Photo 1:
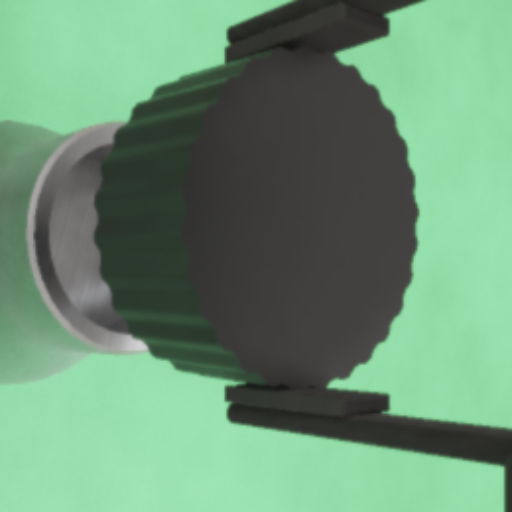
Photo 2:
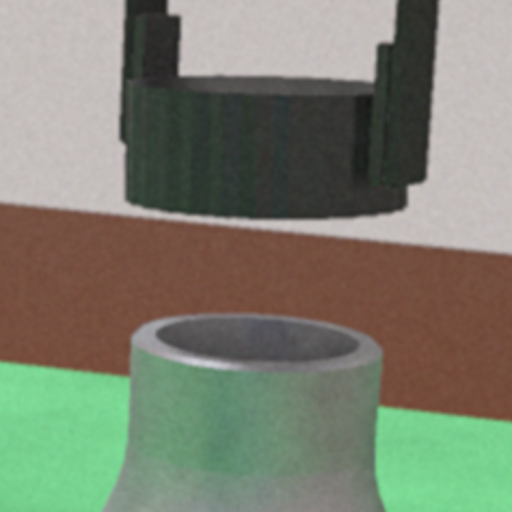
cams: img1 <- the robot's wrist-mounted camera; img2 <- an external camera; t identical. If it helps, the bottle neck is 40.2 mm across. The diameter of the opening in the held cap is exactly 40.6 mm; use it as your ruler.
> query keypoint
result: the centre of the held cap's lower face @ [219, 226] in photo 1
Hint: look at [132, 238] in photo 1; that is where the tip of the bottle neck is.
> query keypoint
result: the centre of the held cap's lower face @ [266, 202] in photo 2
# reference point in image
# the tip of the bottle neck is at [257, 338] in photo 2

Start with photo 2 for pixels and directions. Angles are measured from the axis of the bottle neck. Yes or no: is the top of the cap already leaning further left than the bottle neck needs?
yes
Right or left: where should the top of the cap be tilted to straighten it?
right
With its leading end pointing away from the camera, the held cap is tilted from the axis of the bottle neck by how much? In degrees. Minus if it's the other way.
-1.7
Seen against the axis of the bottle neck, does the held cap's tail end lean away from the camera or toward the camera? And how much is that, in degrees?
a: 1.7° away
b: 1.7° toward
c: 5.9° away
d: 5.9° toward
a
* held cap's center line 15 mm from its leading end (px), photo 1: [293, 222]
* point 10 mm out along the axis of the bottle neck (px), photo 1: [169, 234]
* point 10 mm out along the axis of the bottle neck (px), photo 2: [261, 277]
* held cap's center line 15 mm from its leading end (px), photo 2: [268, 107]
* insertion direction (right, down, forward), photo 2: [-0.06, 0.98, 0.18]
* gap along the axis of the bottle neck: 22.2 mm
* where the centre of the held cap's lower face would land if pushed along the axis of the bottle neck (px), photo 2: [258, 338]
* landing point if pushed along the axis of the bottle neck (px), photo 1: [132, 237]
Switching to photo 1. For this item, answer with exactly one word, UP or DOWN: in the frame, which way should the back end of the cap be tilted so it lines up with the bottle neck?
UP
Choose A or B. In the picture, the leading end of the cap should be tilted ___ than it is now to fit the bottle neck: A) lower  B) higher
A
